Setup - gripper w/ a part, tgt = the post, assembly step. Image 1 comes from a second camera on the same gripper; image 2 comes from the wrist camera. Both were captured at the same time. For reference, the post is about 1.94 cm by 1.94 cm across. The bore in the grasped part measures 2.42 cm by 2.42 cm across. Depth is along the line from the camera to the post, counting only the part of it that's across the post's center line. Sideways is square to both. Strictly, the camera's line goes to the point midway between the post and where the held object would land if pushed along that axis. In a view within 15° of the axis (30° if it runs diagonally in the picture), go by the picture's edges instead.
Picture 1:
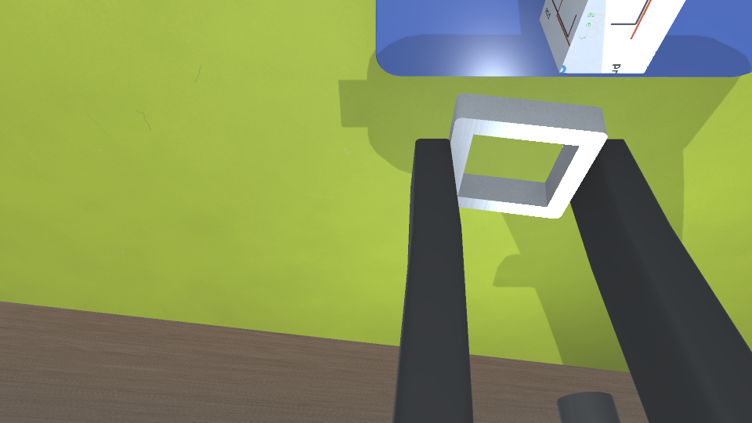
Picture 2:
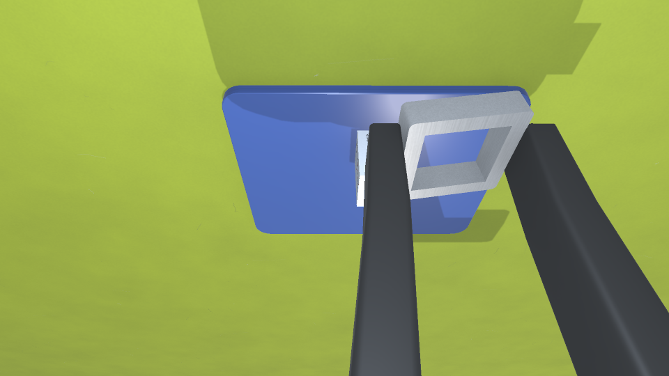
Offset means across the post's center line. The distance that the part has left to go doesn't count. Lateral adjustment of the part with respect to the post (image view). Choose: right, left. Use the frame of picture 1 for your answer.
Right
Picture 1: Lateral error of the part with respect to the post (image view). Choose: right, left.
Left
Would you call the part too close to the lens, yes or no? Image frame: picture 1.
No
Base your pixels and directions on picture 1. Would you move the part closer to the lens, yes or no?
Yes
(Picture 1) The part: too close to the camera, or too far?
Too far
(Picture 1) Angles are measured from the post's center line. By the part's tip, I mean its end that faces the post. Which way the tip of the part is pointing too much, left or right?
It points too much to the right.
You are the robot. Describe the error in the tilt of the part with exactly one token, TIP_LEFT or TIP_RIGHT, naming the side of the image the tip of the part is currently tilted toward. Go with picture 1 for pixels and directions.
TIP_RIGHT
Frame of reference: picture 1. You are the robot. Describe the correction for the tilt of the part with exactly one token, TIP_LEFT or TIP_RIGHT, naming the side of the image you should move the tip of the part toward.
TIP_LEFT
